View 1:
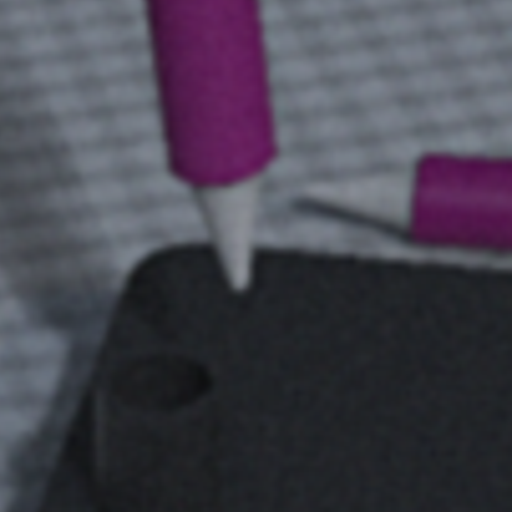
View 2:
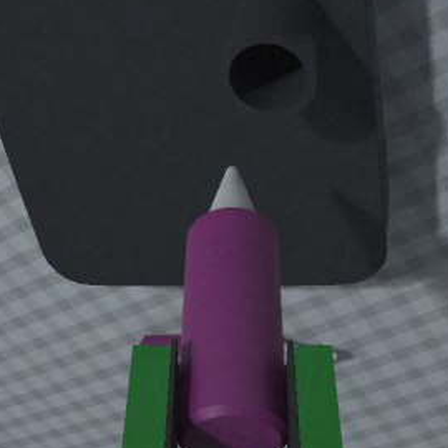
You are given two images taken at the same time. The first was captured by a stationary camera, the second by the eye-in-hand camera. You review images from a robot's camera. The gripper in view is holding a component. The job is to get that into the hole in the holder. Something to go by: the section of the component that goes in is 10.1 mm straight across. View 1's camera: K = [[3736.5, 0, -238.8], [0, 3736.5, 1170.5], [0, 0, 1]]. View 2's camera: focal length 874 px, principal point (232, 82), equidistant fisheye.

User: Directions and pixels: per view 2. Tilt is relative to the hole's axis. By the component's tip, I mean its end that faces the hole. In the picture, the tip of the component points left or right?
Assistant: left
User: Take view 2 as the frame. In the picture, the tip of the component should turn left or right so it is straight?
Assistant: right
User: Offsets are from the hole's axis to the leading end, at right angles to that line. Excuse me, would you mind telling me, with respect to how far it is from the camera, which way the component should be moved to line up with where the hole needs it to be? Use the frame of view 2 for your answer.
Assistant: Nearer the camera
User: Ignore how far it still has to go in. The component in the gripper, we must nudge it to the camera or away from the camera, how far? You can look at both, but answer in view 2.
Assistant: To the camera, 16 mm.
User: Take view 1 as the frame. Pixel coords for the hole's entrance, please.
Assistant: (160, 381)
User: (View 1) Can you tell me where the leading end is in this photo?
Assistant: (239, 285)
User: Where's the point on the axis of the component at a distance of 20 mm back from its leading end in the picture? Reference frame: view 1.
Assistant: (220, 145)
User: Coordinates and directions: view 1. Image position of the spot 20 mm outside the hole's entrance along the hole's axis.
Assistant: (162, 247)
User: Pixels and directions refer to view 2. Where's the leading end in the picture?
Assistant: (232, 171)
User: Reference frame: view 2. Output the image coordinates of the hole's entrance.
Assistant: (267, 78)
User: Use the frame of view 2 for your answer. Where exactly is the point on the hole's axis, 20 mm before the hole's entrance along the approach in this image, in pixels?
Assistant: (251, 145)
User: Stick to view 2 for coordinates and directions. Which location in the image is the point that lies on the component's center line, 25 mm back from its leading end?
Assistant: (232, 272)
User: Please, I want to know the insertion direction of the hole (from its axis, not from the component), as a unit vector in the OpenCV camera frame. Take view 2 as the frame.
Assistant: [0.16, -0.51, 0.84]
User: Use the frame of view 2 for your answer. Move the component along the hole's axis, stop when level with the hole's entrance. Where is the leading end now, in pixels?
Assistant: (238, 149)
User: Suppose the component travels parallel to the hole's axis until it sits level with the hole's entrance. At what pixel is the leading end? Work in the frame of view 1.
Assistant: (237, 327)
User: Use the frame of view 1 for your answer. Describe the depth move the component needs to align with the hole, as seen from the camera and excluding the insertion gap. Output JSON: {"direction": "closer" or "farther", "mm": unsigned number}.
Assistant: {"direction": "closer", "mm": 13}
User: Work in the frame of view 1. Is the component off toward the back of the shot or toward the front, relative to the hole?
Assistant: Toward the back
